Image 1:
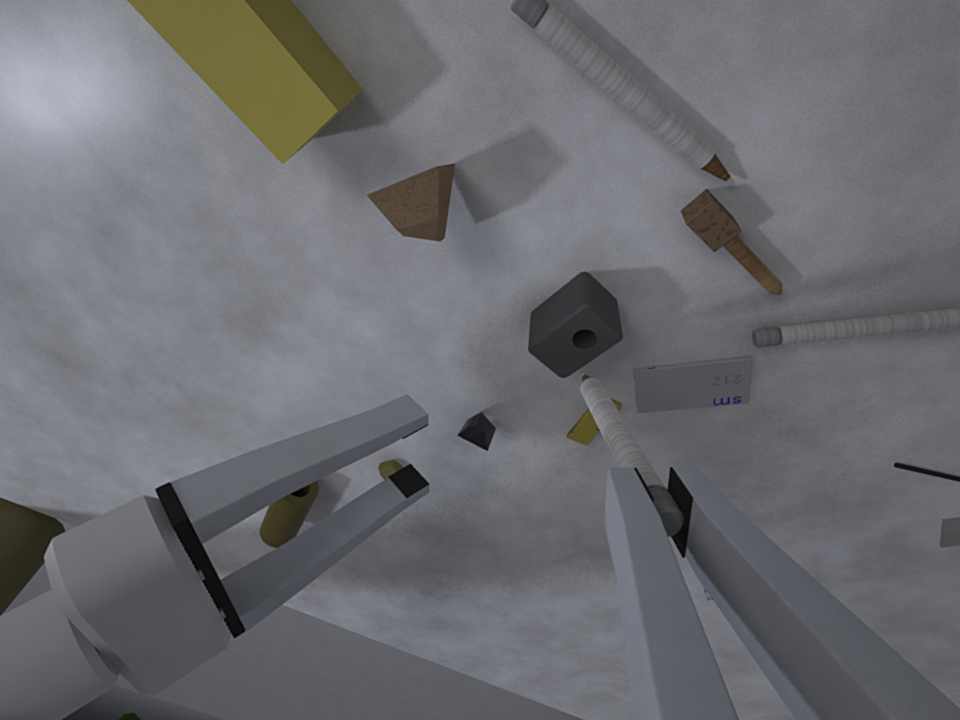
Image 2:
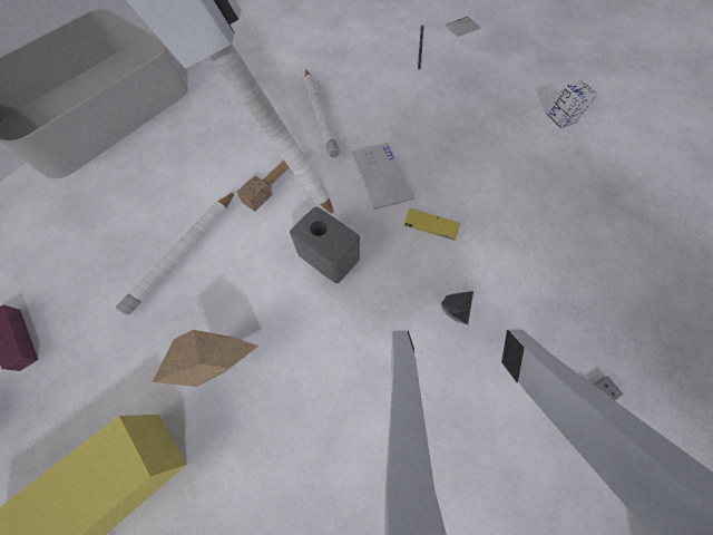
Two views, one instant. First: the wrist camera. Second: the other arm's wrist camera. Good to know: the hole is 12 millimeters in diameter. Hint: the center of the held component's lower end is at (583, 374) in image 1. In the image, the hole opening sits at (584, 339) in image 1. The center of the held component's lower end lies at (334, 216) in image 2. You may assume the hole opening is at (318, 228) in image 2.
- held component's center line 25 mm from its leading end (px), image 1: (594, 393)
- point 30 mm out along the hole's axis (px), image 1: (587, 379)
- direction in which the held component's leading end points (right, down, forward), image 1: [-0.01, -0.32, 0.95]
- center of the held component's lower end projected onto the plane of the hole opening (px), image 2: (336, 227)
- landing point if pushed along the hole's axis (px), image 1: (582, 357)

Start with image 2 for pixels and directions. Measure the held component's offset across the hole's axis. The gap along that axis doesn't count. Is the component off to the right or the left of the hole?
It's off to the right.

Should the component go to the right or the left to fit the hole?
It should go to the left.

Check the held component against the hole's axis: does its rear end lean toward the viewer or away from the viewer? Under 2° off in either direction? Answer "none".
away

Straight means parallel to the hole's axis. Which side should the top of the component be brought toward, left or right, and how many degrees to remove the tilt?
Right, 20°

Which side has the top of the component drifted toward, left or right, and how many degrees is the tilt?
Left, 20°
